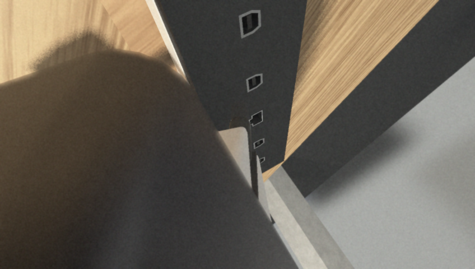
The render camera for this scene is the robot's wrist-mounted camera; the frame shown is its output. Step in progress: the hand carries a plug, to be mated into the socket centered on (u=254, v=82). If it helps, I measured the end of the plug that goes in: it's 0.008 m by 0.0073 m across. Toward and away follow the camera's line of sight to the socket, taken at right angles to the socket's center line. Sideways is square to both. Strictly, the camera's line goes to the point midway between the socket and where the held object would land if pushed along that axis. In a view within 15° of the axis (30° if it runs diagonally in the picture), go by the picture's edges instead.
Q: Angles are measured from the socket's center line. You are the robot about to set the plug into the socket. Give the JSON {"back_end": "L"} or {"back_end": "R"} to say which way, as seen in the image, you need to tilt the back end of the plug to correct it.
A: {"back_end": "R"}
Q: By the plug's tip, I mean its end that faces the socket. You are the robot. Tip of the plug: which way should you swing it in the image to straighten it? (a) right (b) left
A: b
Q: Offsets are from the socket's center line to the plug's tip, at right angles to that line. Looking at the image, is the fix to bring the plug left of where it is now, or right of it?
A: The fix is to bring it right.
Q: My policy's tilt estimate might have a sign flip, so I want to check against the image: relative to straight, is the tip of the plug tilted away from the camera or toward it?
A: The tip is tilted away from the camera.
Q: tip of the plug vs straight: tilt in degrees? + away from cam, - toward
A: +20.0°
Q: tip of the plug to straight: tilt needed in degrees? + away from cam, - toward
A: -20.0°
